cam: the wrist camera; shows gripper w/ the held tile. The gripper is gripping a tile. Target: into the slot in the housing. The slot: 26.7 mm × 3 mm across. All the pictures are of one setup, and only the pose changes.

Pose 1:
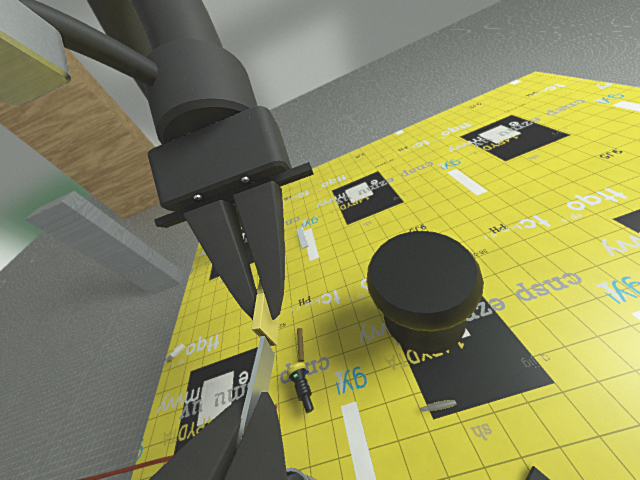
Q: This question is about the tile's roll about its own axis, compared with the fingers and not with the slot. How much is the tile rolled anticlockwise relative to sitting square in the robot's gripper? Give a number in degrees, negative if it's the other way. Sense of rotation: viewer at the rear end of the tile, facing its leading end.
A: 4
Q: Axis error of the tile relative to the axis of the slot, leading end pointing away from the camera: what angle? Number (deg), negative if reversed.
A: 4
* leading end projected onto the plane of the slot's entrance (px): (268, 340)

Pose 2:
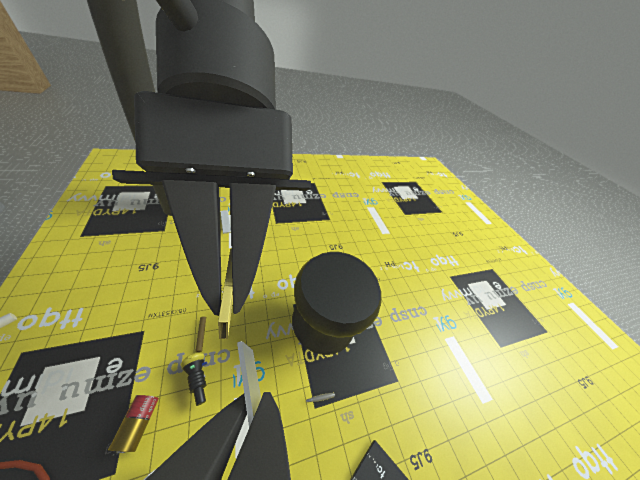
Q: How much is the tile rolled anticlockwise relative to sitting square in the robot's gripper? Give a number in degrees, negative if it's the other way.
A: -1
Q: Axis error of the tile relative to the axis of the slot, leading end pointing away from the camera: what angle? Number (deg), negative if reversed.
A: 0
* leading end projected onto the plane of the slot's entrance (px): (247, 327)
